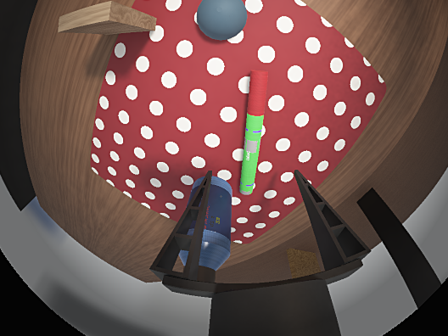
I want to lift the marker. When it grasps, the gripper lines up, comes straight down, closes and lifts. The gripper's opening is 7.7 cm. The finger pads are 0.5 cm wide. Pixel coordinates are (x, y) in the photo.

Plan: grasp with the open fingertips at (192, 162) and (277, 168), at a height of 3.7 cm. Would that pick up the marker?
No.
